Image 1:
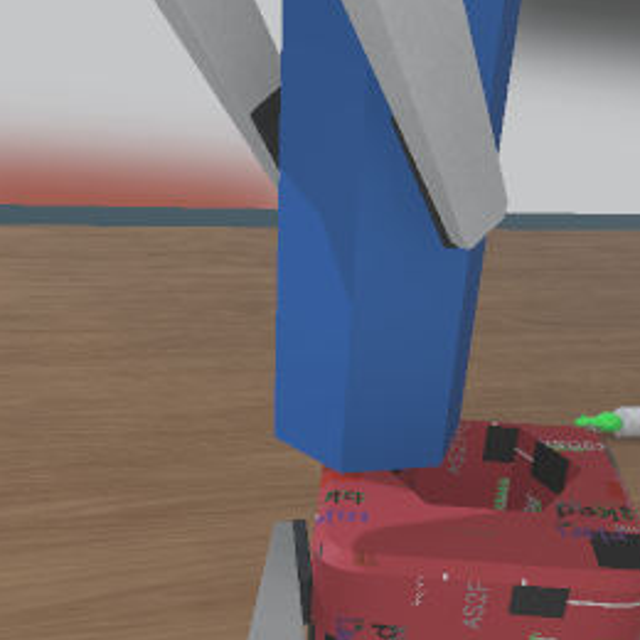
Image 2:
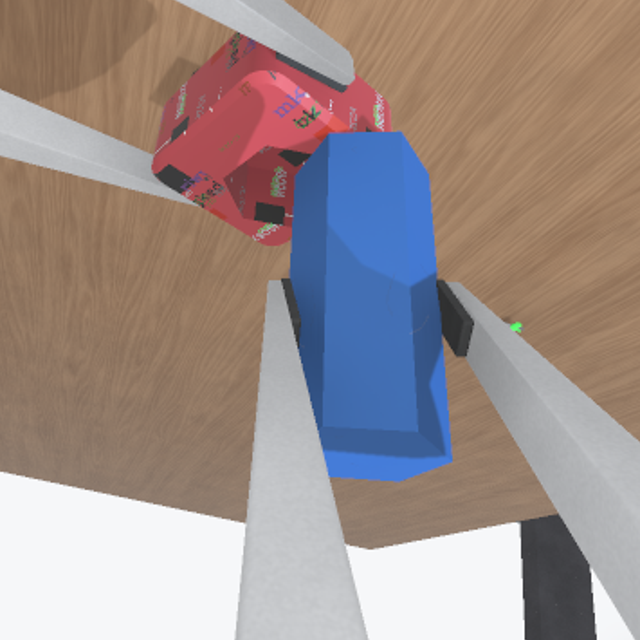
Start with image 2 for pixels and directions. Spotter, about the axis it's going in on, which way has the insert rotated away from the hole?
Counterclockwise

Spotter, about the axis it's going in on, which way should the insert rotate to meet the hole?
Clockwise

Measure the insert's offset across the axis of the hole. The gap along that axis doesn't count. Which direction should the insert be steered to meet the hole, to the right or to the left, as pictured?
It should be steered to the left.

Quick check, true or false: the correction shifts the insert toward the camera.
False

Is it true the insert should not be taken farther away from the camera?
No
